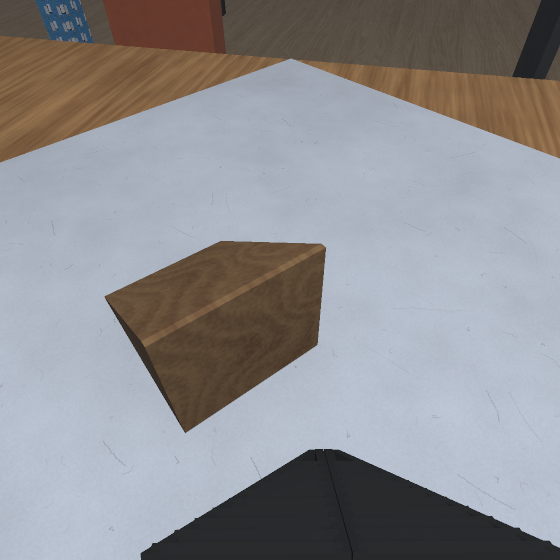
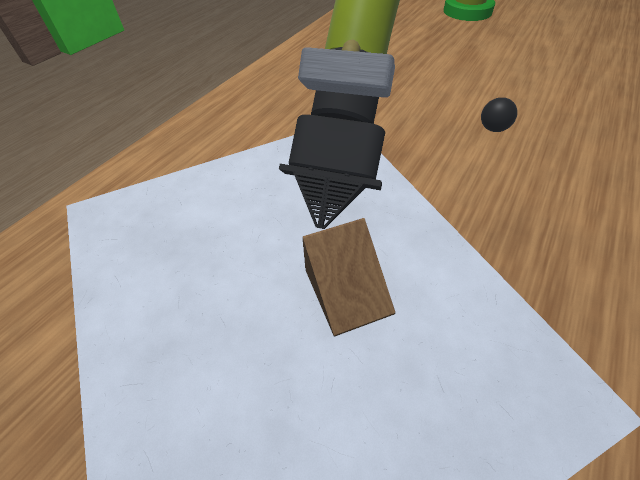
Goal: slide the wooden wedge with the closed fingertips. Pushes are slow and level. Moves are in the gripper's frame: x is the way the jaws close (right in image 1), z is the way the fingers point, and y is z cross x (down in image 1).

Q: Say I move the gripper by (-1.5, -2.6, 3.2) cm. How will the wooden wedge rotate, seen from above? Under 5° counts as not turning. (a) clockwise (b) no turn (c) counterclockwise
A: c
